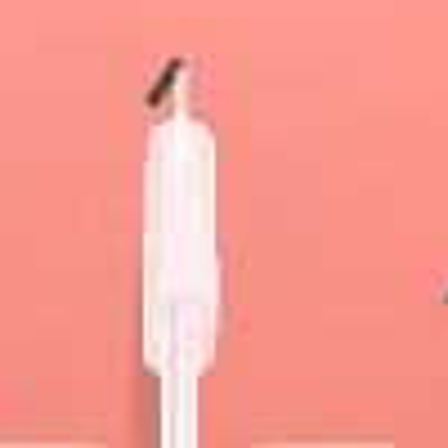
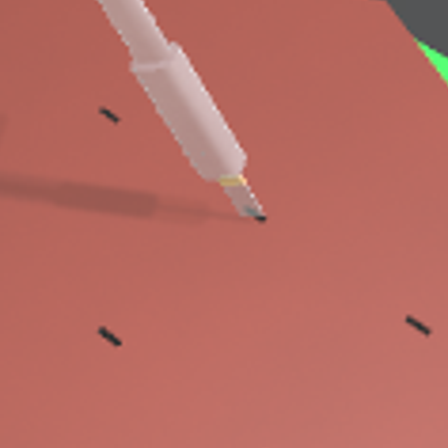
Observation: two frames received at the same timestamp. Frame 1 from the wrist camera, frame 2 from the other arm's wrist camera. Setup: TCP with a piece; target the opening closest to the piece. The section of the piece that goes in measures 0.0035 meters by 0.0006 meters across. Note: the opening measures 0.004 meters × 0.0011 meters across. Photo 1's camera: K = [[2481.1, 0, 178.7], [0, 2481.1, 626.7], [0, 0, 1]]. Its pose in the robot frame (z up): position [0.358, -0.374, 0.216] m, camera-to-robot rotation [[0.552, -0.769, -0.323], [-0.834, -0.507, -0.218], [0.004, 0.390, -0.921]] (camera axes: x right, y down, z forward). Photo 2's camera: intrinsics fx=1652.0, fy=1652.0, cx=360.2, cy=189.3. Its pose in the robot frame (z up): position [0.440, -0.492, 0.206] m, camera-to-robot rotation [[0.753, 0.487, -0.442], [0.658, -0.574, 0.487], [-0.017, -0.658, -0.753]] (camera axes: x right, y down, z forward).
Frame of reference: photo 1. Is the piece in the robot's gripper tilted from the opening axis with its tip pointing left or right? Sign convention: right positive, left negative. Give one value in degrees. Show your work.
Tip at (179, 86)
30 mm back along its center line: (179, 329)
If it were straight, that would be at (181, 178)
The difference has a component of 1.6 px left
At about 15.77 px/mm, that's 1.6 / 15.77 = 0.1 mm
Its tail end leans asin(0.1 / 30) = 0° that way
So: 0
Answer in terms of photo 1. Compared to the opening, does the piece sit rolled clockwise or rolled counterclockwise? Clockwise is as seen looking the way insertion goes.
Counterclockwise
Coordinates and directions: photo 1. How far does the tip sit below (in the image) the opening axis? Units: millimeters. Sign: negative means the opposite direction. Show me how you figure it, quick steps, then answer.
Tip at (179, 86), opening at (164, 83)
Gap along the axis ≈ 1.2 mm
Pushed straight in, it lands at (179, 83)
Its miss has a component of 0.7 px down in the image
Scale that way ≈ 13.63 px/mm
Offset = 0.7 / 13.63 = 0.1 mm
So: +0.1
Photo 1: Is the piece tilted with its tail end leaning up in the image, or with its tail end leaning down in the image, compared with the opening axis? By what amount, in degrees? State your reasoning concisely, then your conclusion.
Tip at (179, 86)
30 mm back along its center line: (179, 329)
If it were straight, that would be at (181, 178)
The difference has a component of 158.3 px down in the image
At about 15.45 px/mm, that's 158.3 / 15.45 = 10.2 mm
Its tail end leans asin(10.2 / 30) = 20° that way, so its tip points up in the image
So: 20° down
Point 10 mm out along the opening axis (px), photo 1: (164, 109)
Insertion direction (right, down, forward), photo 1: [0.00, -0.39, 0.92]
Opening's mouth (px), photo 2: (255, 214)
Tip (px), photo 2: (252, 214)
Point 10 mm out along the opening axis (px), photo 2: (250, 165)
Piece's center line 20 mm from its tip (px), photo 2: (191, 115)
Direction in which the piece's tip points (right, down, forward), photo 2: [0.35, 0.65, 0.67]
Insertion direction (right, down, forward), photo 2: [0.02, 0.66, 0.75]
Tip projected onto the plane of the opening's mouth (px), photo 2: (253, 220)
